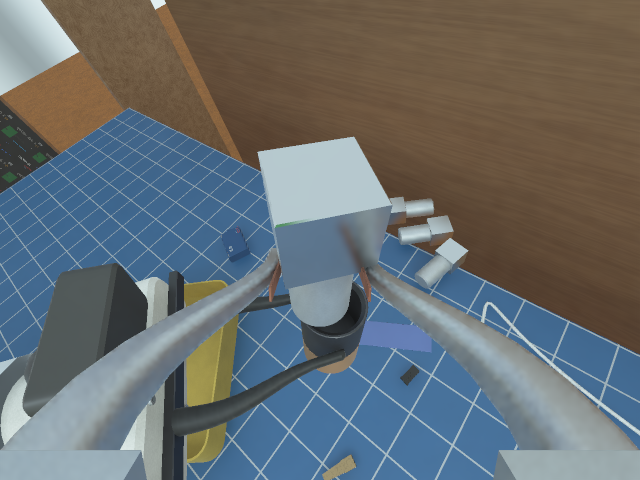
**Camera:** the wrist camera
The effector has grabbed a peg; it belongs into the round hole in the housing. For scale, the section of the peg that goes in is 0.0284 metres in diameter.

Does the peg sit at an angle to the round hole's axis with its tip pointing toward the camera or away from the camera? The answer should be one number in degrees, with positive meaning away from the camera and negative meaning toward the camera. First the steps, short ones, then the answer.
If it were straight, the peg would be seen about 27° from end-on
It's seen about 27° from end-on
Its back end leans 27 - 27 = 0°
Answer: 0
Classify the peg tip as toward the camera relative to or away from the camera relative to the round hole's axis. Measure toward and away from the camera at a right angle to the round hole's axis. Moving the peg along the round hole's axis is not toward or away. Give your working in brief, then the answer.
Tip at [319, 300], round hole at [333, 304]
Gap along the axis ≈ 8.9 mm
Pushed straight in, it lands at [319, 308]
Its miss has a component of 5.1 px toward the camera
Scale that way ≈ 1.79 px/mm
Offset = 5.1 / 1.79 = 2.8 mm
Answer: toward
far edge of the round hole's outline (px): [334, 279]
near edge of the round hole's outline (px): [332, 331]
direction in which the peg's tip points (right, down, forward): [0.00, 0.61, 0.79]
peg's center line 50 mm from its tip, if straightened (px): [319, 237]
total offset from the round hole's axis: 7.5 mm
